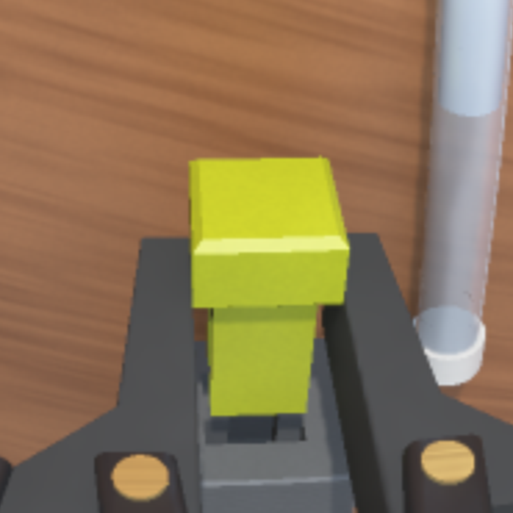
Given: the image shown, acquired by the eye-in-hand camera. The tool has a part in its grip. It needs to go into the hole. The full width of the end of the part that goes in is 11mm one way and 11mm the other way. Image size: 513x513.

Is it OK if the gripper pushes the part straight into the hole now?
Yes. It's lined up and straight, so push it straight in.
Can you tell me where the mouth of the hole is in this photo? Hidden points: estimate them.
(252, 406)
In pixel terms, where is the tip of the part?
(254, 382)
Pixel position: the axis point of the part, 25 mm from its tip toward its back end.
(263, 228)
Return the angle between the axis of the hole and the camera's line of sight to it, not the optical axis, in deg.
40°
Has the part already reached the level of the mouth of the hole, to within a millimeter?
no
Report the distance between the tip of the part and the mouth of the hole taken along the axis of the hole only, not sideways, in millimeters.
5 mm
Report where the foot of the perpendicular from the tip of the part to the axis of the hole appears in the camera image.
(253, 382)
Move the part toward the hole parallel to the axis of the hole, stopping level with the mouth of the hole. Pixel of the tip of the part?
(253, 406)
